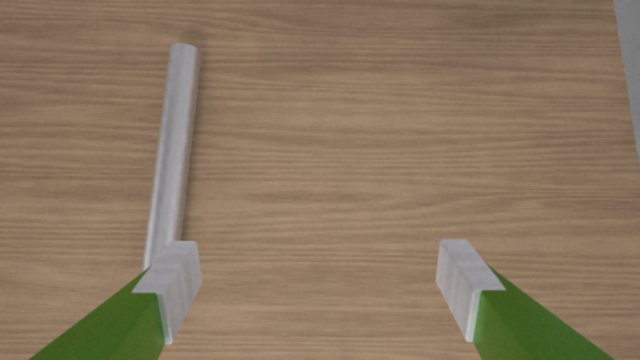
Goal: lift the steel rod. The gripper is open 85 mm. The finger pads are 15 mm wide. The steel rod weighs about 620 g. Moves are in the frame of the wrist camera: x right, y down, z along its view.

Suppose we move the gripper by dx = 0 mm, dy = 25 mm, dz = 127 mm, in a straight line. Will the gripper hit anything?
Yes.

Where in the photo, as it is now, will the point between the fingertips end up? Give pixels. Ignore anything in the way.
(318, 257)

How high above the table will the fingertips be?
-1 mm

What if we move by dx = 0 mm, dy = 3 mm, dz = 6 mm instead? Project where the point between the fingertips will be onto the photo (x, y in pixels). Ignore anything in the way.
(318, 266)

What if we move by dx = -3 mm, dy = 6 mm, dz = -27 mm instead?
(307, 304)

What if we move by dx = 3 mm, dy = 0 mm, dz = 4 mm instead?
(328, 259)

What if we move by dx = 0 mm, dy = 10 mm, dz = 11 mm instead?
(319, 281)
